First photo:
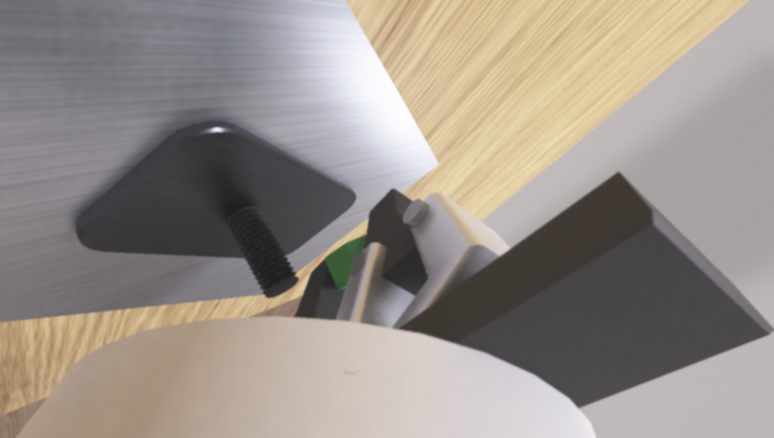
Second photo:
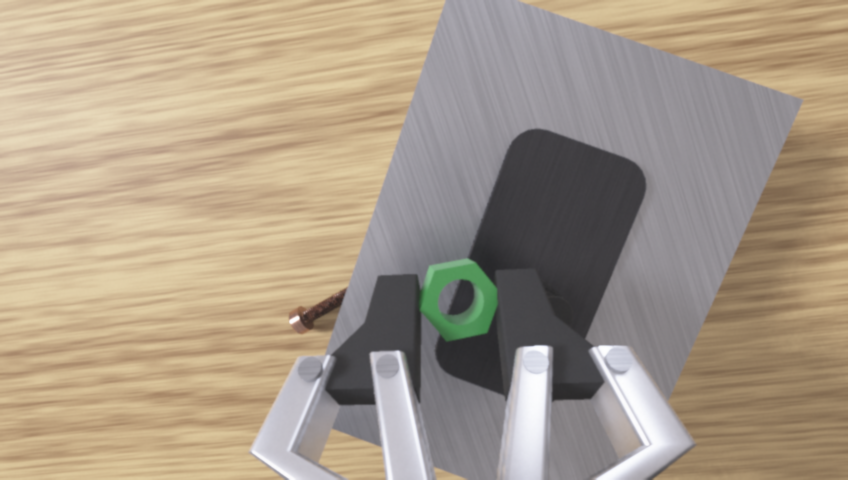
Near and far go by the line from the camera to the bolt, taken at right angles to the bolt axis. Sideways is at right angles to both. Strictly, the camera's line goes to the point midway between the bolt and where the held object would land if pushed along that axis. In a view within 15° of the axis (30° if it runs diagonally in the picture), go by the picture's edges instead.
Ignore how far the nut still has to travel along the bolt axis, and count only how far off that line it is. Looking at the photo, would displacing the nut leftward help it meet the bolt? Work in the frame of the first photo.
Yes
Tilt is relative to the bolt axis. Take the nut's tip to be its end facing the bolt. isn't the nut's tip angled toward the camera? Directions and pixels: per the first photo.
yes
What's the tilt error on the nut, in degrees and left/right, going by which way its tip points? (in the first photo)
7° right
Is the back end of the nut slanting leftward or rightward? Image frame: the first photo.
It slants leftward.
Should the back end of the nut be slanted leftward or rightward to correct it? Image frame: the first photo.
It should be slanted rightward.
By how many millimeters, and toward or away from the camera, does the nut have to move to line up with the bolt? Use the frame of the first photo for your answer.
12.4 mm away from the camera.
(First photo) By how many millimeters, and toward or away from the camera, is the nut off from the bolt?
12.4 mm toward the camera.
